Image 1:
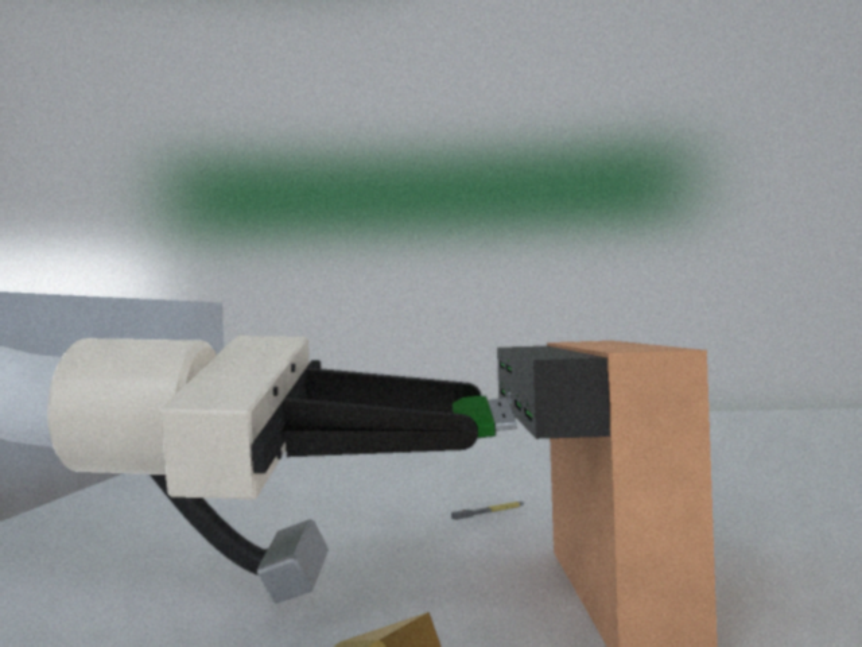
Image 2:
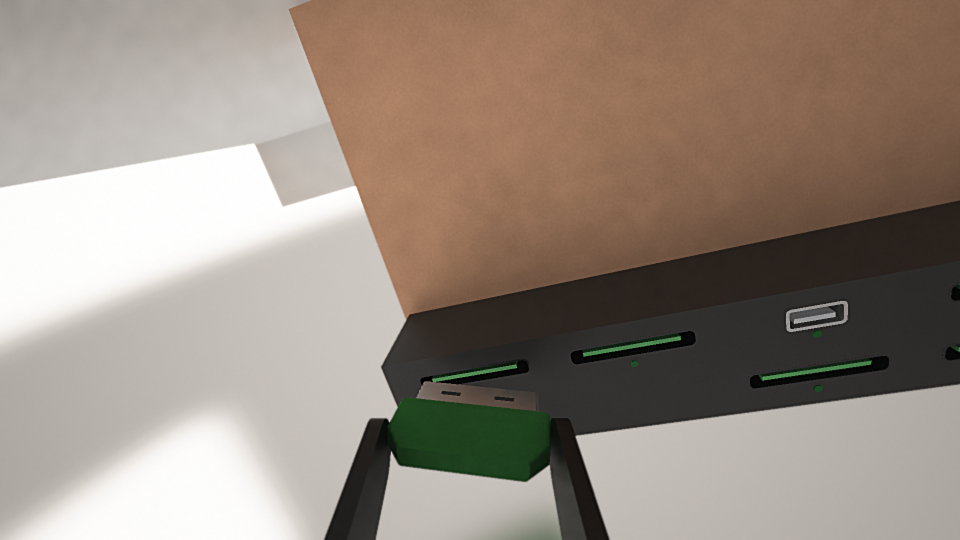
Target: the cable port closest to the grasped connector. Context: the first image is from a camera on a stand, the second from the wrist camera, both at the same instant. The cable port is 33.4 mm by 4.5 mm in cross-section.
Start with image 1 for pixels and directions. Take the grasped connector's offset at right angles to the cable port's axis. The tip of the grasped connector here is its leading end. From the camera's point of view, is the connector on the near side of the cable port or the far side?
The far side.

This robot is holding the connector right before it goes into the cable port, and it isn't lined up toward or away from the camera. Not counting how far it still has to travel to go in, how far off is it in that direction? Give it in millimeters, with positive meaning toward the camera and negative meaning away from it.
-3 mm

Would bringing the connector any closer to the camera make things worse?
No

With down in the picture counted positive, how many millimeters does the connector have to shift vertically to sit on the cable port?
1 mm

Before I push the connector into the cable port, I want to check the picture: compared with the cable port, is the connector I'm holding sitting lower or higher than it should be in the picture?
higher

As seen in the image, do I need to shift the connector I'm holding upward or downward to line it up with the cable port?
downward

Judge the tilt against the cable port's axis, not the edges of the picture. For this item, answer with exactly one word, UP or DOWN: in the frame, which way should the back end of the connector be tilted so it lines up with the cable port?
UP
